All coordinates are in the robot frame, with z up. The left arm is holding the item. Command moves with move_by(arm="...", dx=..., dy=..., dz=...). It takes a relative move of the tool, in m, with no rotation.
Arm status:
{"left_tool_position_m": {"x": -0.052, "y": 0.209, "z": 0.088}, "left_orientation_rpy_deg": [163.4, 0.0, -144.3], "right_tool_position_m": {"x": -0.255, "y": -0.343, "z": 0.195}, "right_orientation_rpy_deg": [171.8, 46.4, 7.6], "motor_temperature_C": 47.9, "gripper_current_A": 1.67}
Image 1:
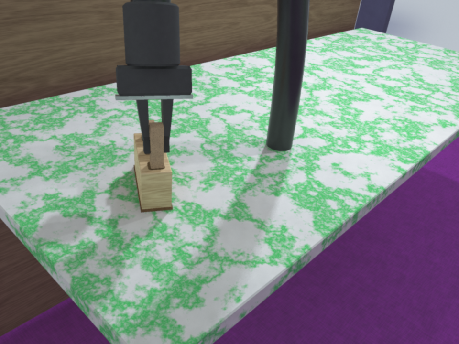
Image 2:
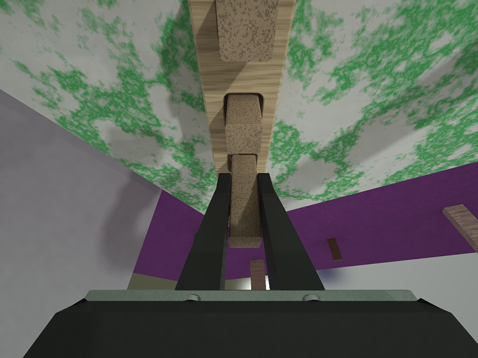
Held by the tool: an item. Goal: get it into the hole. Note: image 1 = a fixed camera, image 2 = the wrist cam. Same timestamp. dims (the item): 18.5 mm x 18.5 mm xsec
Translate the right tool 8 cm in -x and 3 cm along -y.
move_by(arm="right", dx=-0.080, dy=-0.030, dz=0.000)
